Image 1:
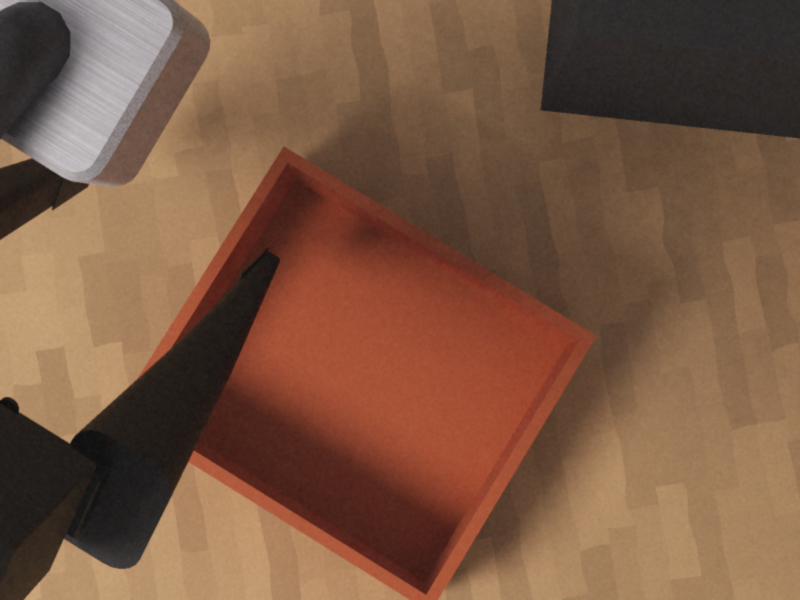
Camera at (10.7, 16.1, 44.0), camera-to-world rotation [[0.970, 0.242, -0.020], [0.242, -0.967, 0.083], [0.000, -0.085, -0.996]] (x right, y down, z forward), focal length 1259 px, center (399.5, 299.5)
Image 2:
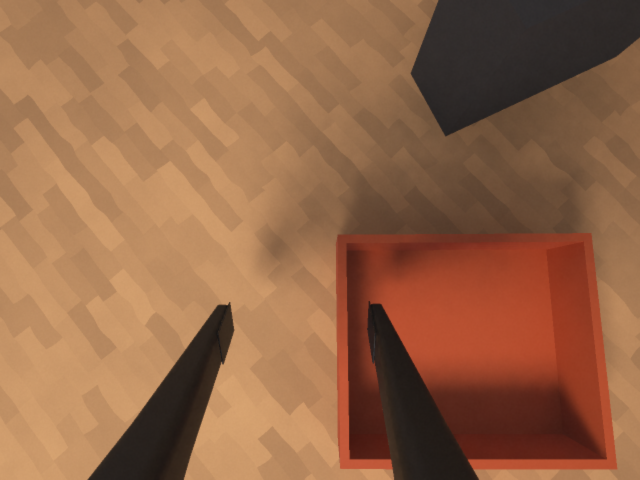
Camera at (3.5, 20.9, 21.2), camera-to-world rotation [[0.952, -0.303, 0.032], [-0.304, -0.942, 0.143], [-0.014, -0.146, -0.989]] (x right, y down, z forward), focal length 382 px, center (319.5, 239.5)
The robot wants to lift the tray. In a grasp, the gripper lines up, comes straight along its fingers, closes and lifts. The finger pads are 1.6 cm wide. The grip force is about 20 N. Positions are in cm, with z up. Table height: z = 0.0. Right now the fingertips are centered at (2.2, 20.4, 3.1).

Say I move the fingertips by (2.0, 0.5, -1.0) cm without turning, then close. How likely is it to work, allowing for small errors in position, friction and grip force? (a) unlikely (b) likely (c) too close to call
b

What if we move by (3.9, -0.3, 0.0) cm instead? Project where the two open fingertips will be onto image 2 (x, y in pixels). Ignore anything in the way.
(314, 296) and (450, 295)

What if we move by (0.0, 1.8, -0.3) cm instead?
(224, 280) and (355, 279)
